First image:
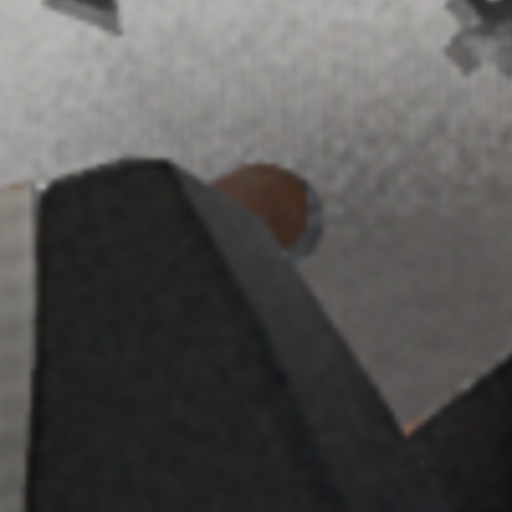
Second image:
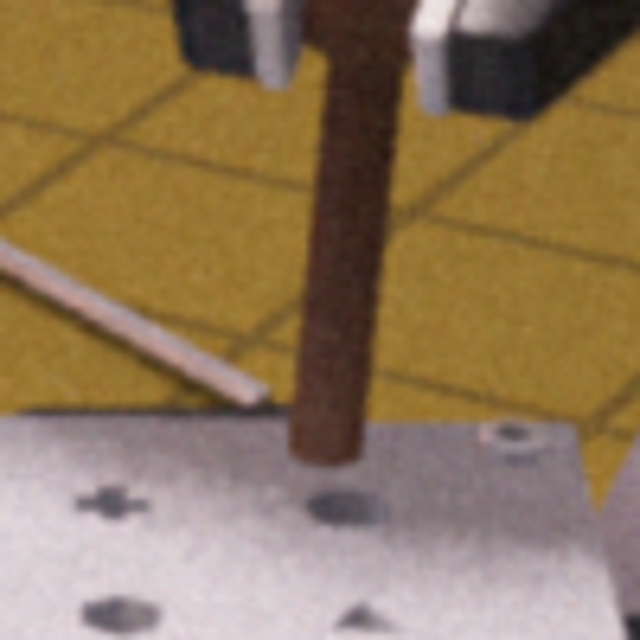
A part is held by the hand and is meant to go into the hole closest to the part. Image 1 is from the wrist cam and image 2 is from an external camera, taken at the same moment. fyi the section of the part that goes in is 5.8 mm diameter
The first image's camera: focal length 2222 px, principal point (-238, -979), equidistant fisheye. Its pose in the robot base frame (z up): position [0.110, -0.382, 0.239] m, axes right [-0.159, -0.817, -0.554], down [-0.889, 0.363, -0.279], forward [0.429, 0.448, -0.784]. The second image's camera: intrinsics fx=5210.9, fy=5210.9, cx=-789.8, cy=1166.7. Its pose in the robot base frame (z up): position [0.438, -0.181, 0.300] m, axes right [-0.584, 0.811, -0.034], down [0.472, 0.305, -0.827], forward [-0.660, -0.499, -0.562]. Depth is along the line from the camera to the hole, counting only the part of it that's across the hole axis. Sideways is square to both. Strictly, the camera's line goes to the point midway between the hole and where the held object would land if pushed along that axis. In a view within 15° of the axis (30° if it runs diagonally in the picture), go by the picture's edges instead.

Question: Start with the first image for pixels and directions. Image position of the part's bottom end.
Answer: (261, 209)
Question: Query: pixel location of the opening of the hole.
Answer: (271, 219)
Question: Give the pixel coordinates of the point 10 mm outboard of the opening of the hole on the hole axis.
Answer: (207, 253)
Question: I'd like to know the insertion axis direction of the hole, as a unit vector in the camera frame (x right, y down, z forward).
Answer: [0.55, 0.28, 0.78]
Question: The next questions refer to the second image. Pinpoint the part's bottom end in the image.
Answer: (324, 450)
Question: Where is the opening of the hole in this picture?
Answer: (347, 508)
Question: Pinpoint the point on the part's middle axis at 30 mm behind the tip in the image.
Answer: (363, 86)
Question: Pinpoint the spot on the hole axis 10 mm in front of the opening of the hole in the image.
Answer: (358, 392)
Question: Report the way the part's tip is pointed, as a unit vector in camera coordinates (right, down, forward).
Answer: [0.02, 0.83, 0.56]
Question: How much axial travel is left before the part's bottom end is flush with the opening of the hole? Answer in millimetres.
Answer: 5 mm
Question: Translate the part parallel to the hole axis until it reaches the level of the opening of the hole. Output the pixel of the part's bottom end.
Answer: (319, 510)
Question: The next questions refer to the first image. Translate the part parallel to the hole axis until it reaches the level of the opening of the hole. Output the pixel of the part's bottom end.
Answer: (292, 193)
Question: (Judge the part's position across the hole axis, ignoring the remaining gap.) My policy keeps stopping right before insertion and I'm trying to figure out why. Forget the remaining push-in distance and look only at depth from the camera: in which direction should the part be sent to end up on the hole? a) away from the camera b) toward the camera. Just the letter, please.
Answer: a
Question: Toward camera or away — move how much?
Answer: 2 mm away from the camera.
